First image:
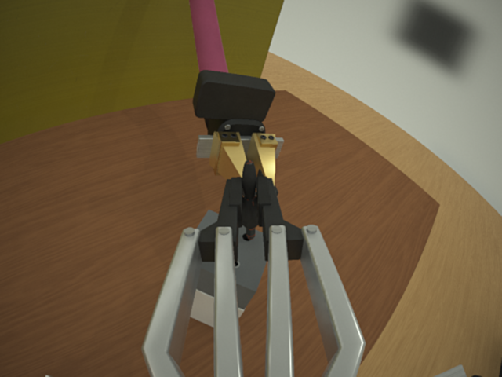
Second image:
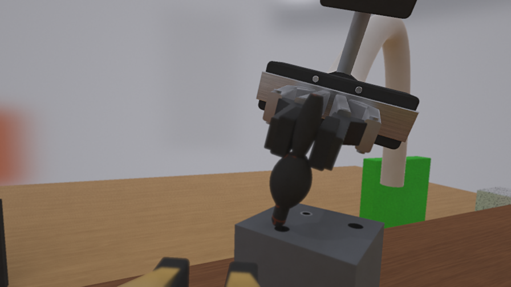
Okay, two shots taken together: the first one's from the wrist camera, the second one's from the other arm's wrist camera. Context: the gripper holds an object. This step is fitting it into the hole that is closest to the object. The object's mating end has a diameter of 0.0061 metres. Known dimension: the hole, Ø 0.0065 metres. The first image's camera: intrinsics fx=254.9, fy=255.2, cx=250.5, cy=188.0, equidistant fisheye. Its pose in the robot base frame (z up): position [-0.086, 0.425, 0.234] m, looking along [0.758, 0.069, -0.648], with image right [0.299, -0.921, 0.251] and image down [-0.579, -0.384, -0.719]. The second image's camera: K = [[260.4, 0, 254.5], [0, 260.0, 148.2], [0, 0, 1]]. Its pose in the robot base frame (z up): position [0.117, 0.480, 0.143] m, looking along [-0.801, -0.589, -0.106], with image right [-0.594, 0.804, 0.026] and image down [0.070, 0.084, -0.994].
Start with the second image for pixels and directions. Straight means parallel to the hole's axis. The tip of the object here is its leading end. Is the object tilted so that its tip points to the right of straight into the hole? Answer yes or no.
no
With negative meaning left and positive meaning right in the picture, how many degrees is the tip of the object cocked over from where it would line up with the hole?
-12.6°
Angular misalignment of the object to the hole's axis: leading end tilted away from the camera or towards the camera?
away
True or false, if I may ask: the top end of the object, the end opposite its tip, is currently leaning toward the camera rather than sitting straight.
True
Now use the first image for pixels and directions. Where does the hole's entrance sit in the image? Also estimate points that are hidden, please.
(246, 237)
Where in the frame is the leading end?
(250, 237)
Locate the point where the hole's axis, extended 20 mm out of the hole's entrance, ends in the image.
(254, 218)
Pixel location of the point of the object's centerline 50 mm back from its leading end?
(249, 171)
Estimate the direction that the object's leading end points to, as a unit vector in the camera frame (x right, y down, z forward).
[0.02, 0.85, 0.52]
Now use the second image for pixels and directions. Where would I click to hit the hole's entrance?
(281, 228)
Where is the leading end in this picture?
(277, 223)
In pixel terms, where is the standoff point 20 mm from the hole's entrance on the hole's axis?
(283, 182)
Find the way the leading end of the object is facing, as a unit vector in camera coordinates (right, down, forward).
[-0.22, 0.91, 0.36]
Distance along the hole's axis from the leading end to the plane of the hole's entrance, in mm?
1.5 mm
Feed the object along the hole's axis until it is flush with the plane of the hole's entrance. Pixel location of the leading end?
(277, 227)
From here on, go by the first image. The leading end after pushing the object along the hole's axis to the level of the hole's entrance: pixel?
(250, 238)
